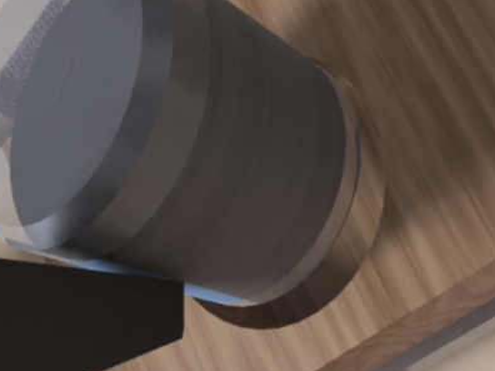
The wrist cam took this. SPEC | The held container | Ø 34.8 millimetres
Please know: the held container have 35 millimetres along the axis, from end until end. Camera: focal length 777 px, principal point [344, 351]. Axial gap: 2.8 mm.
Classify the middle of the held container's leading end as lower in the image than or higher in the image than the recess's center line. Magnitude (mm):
Higher, 1 mm
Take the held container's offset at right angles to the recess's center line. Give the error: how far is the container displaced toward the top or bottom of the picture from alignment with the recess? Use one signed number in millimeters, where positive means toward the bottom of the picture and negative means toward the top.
-1 mm
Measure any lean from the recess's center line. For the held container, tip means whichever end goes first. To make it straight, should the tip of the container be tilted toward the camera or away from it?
The tip should be tilted 8° away from the camera.
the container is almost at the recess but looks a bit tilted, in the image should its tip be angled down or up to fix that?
its tip should be angled up.
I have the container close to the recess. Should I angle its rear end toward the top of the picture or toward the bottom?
Bottom
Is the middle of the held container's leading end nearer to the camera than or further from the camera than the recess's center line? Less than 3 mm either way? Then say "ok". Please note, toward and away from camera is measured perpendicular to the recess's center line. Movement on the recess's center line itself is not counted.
ok
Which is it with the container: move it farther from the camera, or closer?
Move it farther from the camera, 2 mm.
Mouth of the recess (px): [263, 192]
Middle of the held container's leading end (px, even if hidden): [266, 186]
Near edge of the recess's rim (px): [377, 228]
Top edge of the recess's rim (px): [301, 55]
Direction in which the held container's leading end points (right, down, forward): [0.58, 0.14, 0.80]
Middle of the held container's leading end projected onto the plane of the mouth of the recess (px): [277, 190]
